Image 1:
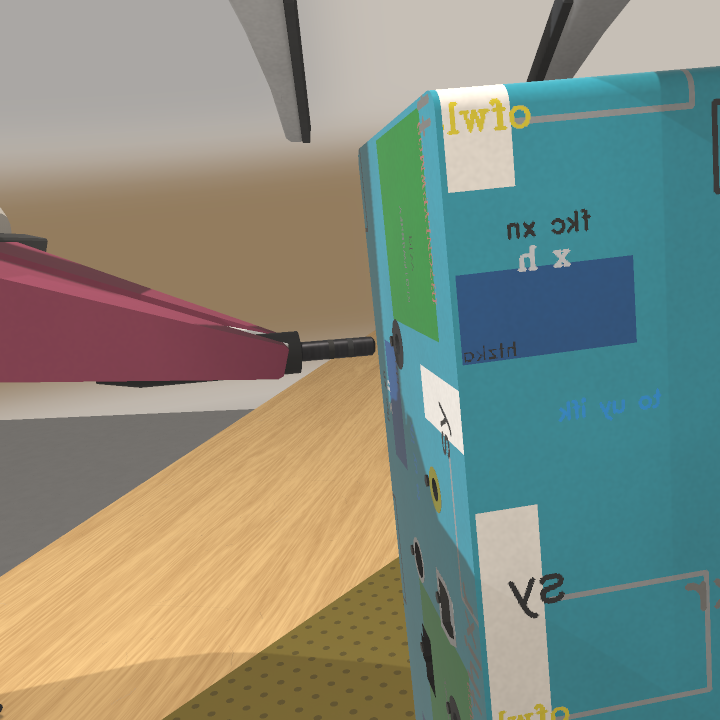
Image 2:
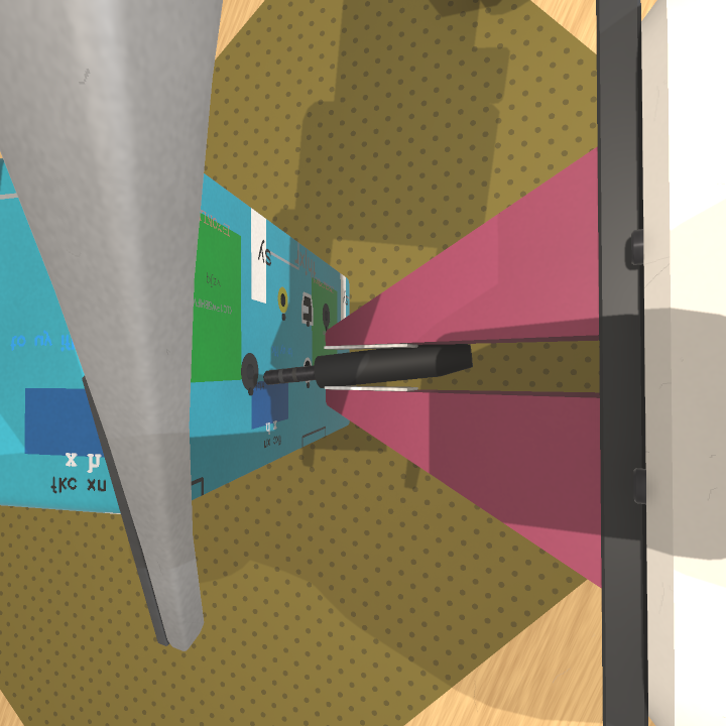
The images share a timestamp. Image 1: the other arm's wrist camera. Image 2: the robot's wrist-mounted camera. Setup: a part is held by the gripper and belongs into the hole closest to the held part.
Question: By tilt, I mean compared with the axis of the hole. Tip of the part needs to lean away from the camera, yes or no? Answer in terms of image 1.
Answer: No
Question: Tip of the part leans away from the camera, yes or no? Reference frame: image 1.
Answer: Yes
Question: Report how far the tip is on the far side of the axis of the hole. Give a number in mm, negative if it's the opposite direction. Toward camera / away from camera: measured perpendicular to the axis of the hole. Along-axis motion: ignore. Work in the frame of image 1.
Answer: 1.5
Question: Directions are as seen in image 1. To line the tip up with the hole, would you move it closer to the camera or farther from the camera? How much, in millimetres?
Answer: closer, 1.5 mm
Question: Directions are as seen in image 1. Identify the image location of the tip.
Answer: (373,345)
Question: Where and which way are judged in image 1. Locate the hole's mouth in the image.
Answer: (397,344)
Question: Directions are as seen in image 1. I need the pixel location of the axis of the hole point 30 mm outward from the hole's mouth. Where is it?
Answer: (231,365)
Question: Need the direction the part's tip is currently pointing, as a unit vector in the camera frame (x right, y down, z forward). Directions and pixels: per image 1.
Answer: [0.97, -0.09, 0.23]
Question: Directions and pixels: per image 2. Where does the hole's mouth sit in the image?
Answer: (250,371)
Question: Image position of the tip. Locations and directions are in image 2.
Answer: (265,377)
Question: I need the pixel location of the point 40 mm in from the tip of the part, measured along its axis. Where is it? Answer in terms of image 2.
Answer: (431,360)
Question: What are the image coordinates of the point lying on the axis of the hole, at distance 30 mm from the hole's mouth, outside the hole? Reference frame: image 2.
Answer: (371,371)
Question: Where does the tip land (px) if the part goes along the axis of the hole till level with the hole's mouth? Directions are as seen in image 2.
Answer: (249,377)
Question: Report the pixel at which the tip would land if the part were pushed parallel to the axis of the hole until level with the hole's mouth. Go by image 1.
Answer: (396,342)
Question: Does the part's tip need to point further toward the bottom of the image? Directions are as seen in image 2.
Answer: No
